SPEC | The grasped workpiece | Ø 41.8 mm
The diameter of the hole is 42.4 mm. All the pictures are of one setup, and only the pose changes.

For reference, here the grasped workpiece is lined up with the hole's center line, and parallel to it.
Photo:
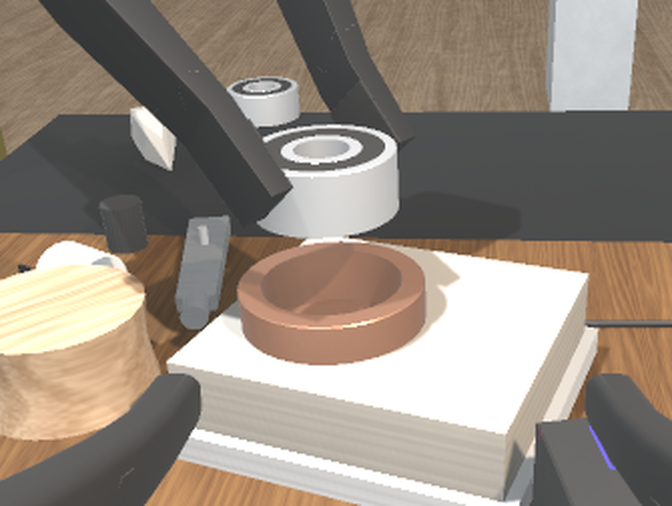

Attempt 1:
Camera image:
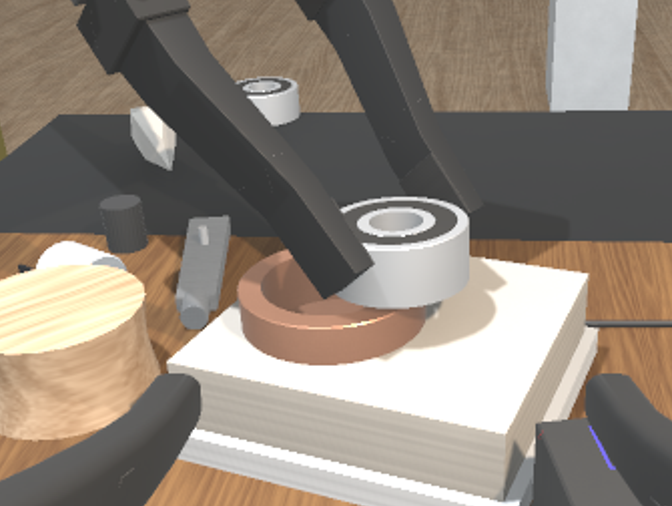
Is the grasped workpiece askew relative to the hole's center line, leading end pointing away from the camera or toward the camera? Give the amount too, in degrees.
Toward, 3°
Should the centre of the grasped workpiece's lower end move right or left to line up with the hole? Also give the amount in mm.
Left, 20.1 mm
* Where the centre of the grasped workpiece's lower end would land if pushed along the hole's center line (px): [398, 280]

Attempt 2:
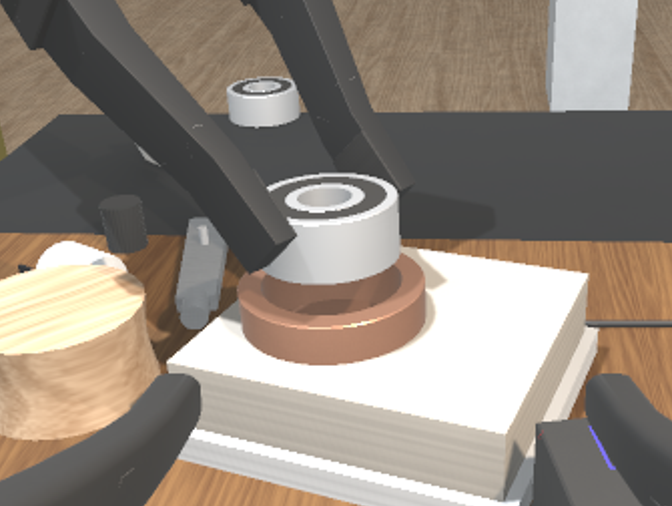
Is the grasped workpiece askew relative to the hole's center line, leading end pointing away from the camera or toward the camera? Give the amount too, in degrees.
Toward, 2°
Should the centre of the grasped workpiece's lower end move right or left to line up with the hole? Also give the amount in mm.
0.0 mm
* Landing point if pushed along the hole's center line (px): [331, 280]

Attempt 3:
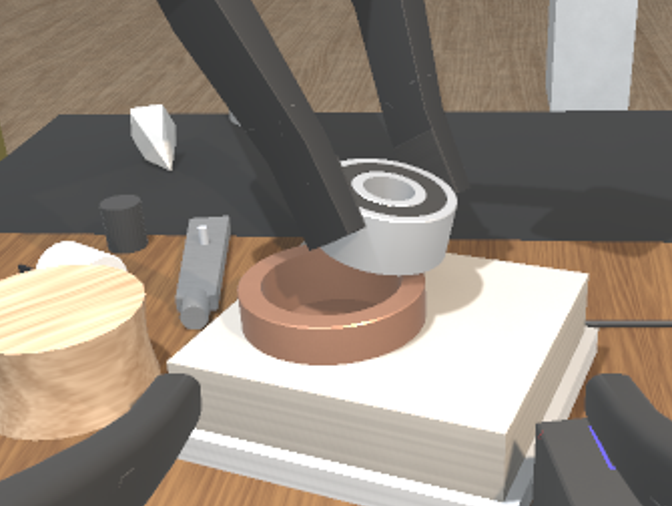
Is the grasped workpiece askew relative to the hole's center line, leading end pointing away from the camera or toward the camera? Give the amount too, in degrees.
Away, 4°
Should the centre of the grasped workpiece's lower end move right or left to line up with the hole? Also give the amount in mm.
Left, 15.3 mm
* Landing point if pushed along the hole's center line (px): [380, 256]

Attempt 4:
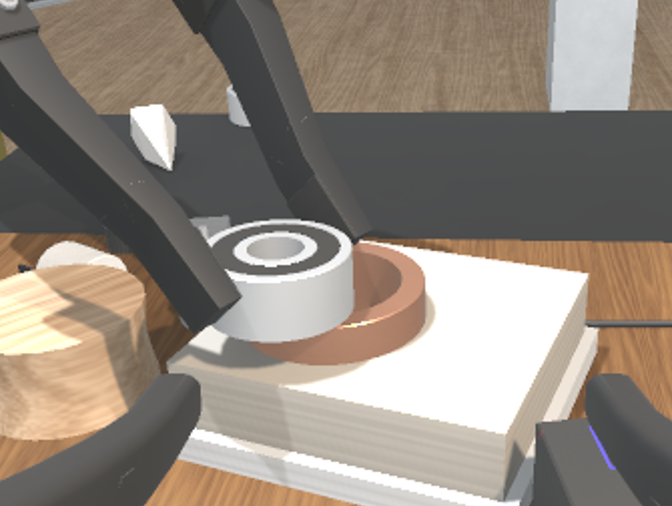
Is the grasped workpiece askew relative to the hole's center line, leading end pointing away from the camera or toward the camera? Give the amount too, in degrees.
Toward, 1°
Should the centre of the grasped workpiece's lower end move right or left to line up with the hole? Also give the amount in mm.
Right, 15.5 mm
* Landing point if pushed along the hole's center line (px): [280, 311]

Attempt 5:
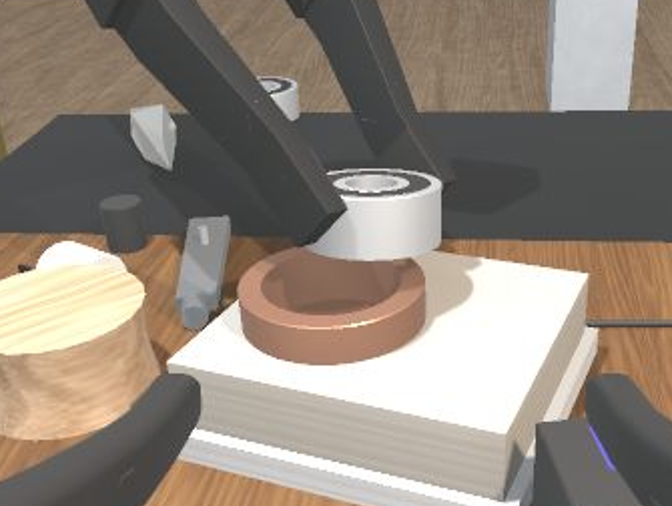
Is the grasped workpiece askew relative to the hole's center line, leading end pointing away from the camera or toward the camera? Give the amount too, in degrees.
Toward, 9°
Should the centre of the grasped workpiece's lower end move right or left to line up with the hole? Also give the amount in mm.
Left, 13.0 mm
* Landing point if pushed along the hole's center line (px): [373, 264]

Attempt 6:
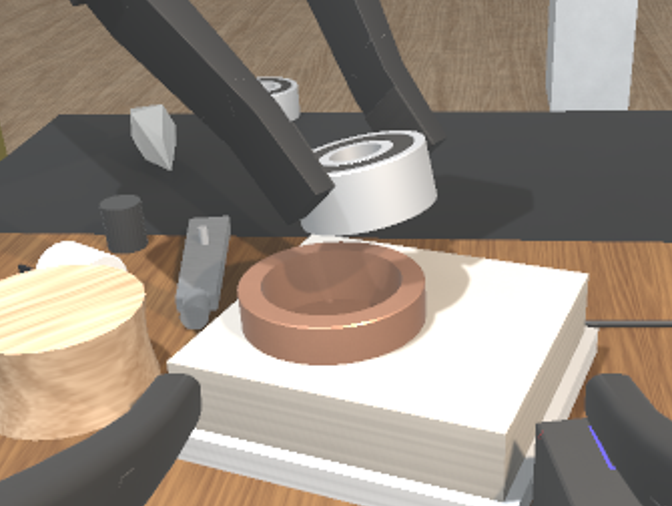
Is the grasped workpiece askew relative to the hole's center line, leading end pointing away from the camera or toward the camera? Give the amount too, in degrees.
Toward, 6°
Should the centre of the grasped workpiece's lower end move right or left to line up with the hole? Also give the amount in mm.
Left, 12.6 mm
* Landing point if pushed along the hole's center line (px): [371, 260]

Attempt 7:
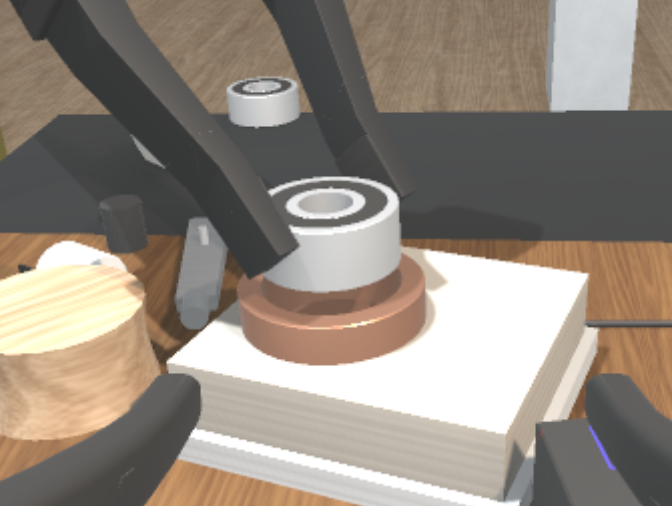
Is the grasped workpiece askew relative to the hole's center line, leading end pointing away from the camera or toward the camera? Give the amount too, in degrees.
0°
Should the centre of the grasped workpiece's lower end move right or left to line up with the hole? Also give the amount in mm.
Left, 0.1 mm
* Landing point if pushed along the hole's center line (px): [331, 280]
